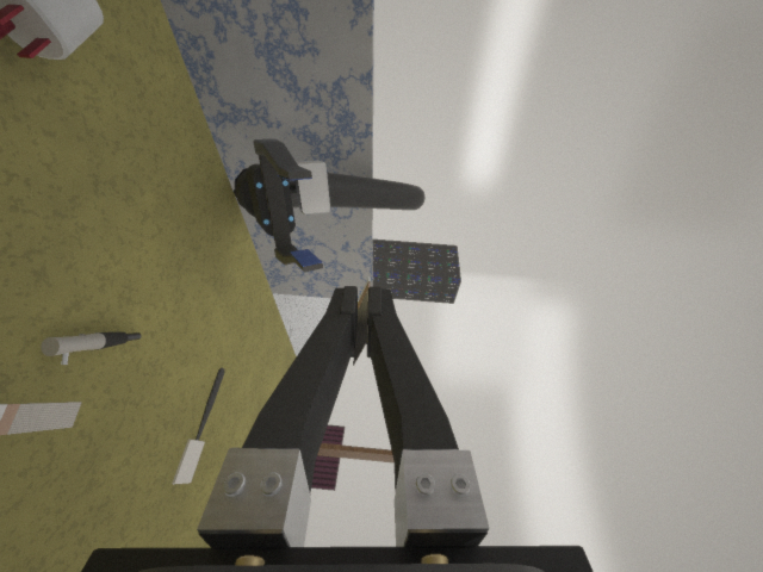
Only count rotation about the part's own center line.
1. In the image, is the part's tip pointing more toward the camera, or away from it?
away

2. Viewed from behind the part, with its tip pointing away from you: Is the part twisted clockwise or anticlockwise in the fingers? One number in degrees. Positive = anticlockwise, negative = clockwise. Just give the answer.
-21

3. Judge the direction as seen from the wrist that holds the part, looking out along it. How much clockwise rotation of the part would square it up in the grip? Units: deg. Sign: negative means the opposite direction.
-21

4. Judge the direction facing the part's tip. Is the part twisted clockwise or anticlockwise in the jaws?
anticlockwise
